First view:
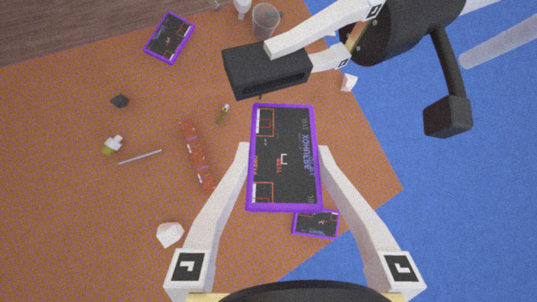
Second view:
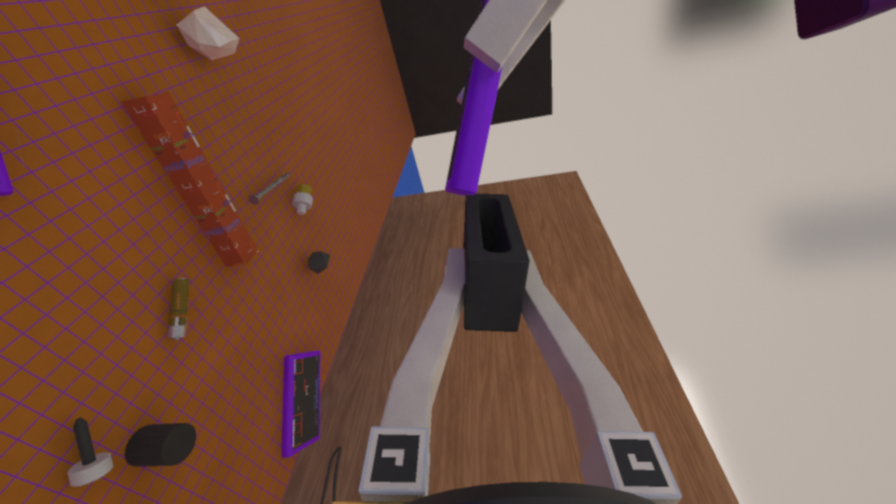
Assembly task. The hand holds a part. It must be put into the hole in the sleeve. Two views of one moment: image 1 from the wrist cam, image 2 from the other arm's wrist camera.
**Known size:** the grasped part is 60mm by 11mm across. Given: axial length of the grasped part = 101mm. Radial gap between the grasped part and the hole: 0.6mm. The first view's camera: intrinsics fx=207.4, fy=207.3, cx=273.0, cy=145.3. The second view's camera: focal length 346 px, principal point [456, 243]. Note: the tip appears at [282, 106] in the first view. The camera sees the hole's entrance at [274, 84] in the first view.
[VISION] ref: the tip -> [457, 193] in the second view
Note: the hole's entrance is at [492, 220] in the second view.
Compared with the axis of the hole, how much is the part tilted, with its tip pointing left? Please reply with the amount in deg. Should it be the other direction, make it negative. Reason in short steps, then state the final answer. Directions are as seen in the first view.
Tip at [282, 106]
50 mm back along its center line: [283, 151]
If it were straight, that would be at [302, 152]
The difference has a component of 16.8 px left
At about 1.11 px/mm, that's 16.8 / 1.11 = 15.1 mm
Its tail end leans asin(15.1 / 50) = 18° that way, so its tip points right
So: -18
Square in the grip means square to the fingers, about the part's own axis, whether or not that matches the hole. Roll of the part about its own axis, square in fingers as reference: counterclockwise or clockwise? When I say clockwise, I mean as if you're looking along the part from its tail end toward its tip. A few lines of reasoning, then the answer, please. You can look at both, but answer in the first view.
Across its tip, its midline runs from [253, 105] to [311, 107]
Square in the fingers, that would run from [253, 105] to [311, 108]
So it's rolled about 2° counterclockwise
So: Counterclockwise
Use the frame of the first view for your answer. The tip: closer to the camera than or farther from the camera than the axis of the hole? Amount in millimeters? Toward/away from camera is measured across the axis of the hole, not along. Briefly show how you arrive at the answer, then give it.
The first view: tip at [282, 106], hole at [274, 84]
The second view: tip at [457, 193], hole at [492, 220]
Let g be the gap along the axis, d the offset away from the first view's camera, and s the offset to the right in the first view
s ≈ -1.3 mm
In the first view it looks 23.0 mm out along the axis: 0.86 g + 0.51 d = 23.0
In the second view it looks -17.0 mm across the axis (right is positive): -0.9 d + 0.44 s = -17.0
Solving: g = 15.9 mm, d = 18.3 mm
So: 18.3 mm farther
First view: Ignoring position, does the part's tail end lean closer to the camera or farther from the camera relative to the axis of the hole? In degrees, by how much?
17° closer
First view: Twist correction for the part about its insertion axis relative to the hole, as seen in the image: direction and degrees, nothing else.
clockwise 2°
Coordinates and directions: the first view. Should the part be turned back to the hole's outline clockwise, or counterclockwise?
clockwise
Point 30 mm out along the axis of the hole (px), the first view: [286, 111]
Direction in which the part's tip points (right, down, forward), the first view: [0.01, -0.88, 0.47]
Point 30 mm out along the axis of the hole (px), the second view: [497, 161]
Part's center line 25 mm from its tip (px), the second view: [468, 139]
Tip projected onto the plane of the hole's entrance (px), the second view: [456, 223]
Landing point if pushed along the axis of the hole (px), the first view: [277, 93]
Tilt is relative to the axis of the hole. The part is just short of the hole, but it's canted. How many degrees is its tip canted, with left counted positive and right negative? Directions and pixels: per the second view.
+8°
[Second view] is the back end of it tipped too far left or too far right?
right
